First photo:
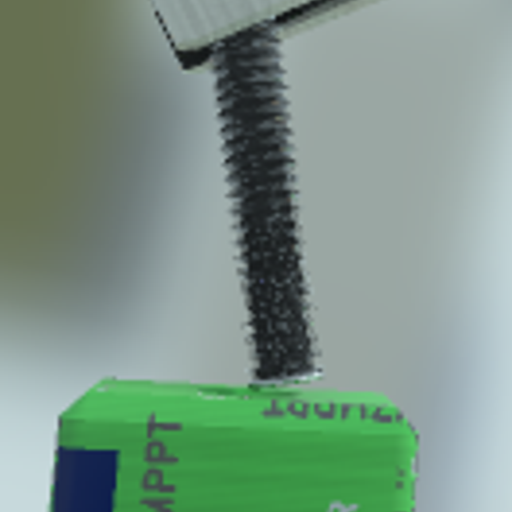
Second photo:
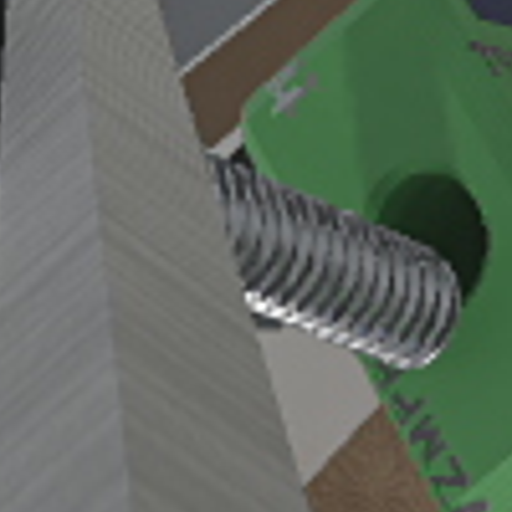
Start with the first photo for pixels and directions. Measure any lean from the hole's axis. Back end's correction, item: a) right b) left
a
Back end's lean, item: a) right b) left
b
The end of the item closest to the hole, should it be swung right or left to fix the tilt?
It should be swung left.
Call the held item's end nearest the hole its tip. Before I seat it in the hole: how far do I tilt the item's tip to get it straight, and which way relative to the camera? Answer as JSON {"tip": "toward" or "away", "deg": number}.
{"tip": "away", "deg": 1.8}
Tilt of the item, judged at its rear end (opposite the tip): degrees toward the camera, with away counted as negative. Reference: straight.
-1.8°
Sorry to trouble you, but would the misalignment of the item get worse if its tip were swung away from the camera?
No
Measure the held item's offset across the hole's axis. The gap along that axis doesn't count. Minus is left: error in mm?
4 mm
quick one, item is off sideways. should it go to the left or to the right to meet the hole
to the left
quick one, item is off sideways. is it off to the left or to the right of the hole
to the right
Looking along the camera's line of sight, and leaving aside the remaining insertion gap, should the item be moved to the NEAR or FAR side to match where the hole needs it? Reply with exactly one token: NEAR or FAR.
FAR
